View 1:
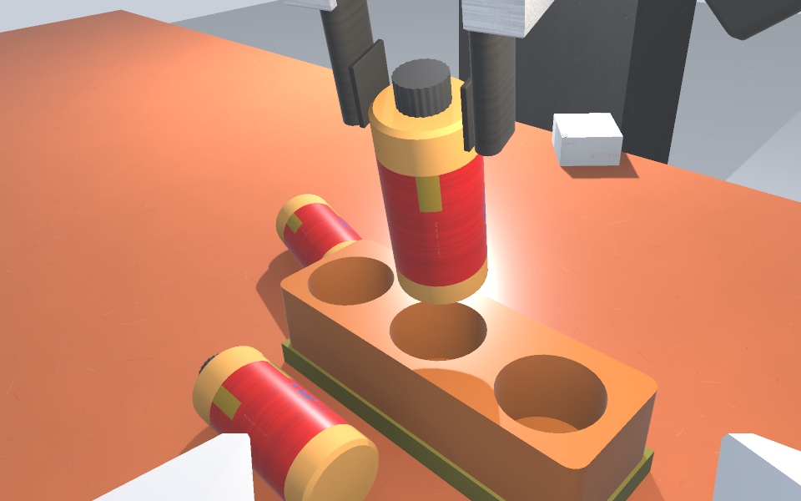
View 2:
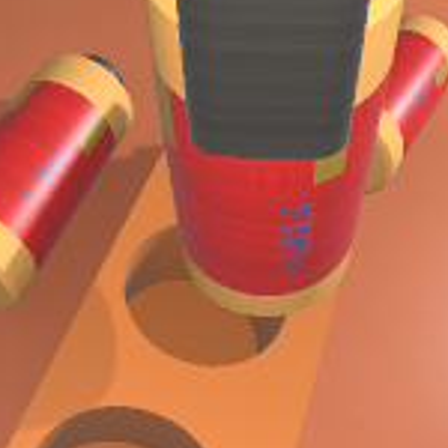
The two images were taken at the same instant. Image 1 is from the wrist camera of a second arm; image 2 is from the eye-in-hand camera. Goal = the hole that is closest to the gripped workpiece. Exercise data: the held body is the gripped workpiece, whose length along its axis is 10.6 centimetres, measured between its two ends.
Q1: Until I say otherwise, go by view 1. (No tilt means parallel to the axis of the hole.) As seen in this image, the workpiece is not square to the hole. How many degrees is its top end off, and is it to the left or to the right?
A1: 4 degrees, to the left
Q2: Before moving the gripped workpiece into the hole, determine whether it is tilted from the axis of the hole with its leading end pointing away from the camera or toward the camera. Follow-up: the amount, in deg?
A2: 13° away
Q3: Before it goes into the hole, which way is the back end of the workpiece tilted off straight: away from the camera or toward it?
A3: The back end is tilted 13° toward the camera.
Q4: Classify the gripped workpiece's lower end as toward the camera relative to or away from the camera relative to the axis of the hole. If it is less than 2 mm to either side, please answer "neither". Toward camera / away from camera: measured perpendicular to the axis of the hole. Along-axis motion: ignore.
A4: Away
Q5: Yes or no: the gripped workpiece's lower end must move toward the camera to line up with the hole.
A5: Yes
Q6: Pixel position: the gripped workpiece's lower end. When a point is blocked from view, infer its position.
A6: (442, 272)
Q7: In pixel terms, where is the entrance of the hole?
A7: (438, 328)
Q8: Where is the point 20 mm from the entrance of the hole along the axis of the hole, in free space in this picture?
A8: (437, 294)
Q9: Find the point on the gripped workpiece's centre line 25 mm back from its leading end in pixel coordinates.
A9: (438, 234)
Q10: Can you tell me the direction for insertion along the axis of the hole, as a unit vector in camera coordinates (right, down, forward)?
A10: [0.05, 0.85, 0.52]
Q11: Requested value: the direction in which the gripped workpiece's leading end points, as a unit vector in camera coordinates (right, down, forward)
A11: [0.12, 0.71, 0.69]
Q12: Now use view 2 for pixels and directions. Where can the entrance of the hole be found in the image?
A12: (207, 290)
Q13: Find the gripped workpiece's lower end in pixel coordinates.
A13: (266, 244)
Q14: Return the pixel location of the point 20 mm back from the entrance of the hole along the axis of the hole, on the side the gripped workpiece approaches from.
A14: (221, 256)
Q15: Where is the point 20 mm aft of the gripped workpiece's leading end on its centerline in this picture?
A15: (267, 203)
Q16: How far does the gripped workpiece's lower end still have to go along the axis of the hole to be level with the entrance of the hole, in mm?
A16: 25 mm
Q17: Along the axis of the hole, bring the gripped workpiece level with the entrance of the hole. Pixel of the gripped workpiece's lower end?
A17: (244, 287)
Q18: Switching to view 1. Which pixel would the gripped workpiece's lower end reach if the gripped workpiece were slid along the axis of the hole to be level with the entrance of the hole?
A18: (443, 315)
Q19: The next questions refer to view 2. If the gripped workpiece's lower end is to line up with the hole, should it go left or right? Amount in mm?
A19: 9 mm left
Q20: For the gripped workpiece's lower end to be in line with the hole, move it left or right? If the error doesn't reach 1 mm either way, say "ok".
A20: Left
